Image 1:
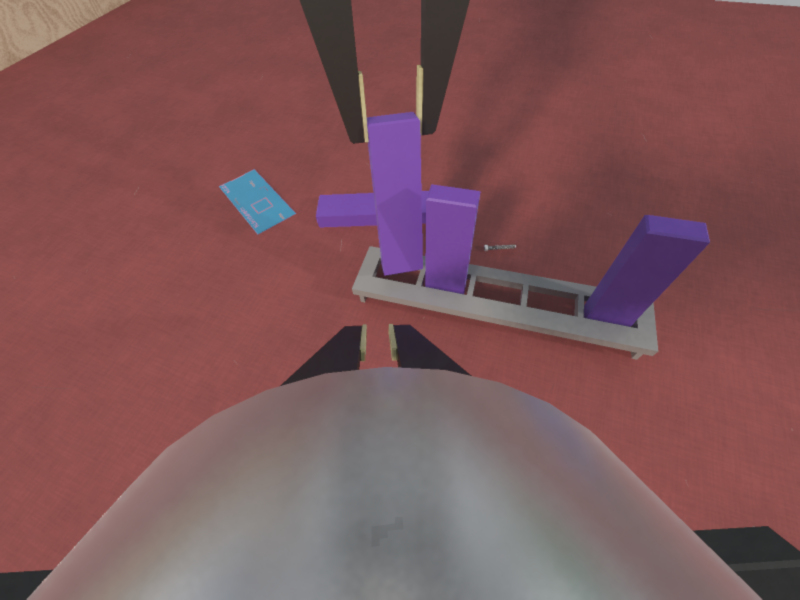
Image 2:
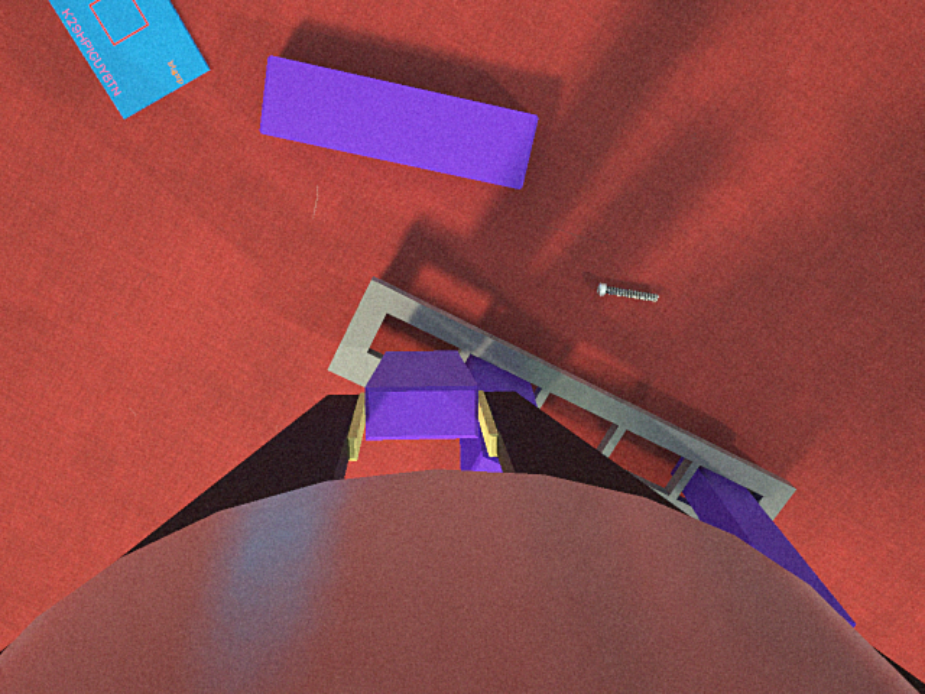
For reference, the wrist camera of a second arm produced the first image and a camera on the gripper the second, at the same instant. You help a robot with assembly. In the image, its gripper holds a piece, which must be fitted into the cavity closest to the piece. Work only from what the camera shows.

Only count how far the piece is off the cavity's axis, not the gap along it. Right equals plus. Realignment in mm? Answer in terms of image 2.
-3.3 mm
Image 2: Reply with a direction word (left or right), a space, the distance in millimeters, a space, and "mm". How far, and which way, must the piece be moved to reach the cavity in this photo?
left 3.3 mm
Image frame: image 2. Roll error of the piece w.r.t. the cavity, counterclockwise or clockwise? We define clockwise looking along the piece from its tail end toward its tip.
counterclockwise
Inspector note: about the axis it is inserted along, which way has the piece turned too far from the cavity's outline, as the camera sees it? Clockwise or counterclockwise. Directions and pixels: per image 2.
counterclockwise
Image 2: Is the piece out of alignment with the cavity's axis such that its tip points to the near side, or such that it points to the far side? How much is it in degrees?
14° to the far side
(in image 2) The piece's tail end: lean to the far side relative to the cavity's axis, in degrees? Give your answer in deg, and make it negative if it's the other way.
-14
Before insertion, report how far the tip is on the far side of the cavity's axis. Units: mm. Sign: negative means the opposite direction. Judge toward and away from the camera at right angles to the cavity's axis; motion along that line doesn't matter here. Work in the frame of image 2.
3.1
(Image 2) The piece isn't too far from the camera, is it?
Yes, it is.
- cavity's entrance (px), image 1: (397, 271)
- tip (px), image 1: (402, 267)
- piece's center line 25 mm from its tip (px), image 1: (399, 233)
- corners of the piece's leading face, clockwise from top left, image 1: (383, 266), (417, 260), (421, 269), (385, 275)
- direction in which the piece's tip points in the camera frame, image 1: [0.06, 0.73, 0.68]
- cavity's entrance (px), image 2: (414, 351)
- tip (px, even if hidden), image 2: (421, 367)
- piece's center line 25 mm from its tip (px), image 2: (421, 376)
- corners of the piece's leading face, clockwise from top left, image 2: (388, 353), (454, 353), (454, 380), (389, 381)
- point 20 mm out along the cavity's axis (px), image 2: (411, 370)
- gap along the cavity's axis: 7.0 mm
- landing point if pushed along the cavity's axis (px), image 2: (422, 360)
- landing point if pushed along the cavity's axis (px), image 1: (402, 274)
